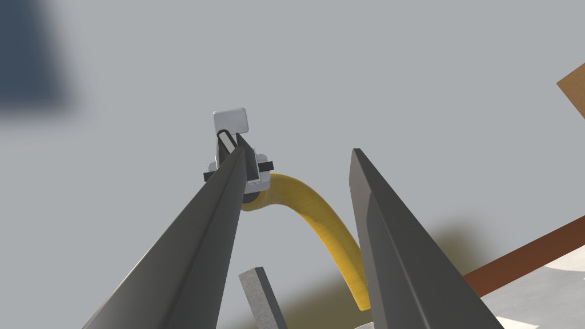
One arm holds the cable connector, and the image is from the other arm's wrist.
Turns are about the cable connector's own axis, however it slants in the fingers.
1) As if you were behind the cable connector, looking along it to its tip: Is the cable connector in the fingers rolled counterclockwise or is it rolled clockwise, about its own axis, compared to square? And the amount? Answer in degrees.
22.0° clockwise
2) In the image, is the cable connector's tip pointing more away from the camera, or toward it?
Toward
